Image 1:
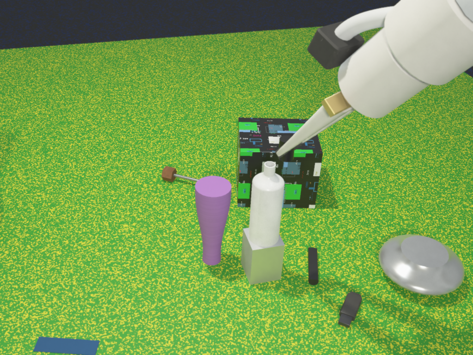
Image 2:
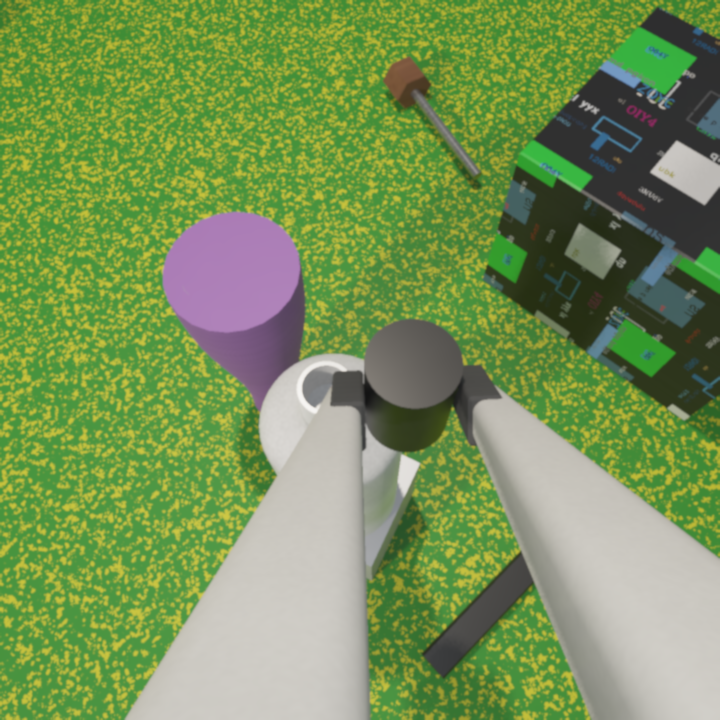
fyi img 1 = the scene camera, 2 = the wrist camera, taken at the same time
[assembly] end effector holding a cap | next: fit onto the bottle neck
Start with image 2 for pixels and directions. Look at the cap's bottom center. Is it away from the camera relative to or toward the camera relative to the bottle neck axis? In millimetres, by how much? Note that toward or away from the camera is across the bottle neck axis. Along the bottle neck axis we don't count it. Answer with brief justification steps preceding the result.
Image 2: bottom at (405, 412), bottle neck at (325, 387)
Image 1: bottom at (285, 158), bottle neck at (270, 164)
Let g be the gap along the axis, d the offset away from image 2's camera, and s the offset to the right in image 2
s ≈ 14.9 mm
In image 2 it looks -7.4 mm out along the axis: 0.35 g + 0.92 d - 0.15 s = -7.4
In image 1 it looks 7.2 mm out along the axis: 0.84 g + 0.35 d + 0.42 s = 7.2
Solving: g = 4.1 mm, d = -7.2 mm
So: Toward, 7.2 mm
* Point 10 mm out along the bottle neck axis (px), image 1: (270, 155)
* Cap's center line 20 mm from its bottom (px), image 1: (287, 140)
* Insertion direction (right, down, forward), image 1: [-0.04, 0.83, 0.56]
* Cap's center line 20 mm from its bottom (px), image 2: (412, 367)
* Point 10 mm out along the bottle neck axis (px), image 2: (321, 368)
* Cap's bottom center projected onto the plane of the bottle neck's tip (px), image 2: (405, 419)
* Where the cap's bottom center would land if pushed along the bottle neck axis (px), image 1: (285, 161)

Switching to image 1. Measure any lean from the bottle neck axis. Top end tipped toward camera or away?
away

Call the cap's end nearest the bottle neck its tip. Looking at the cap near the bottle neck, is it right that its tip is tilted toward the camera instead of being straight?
Yes
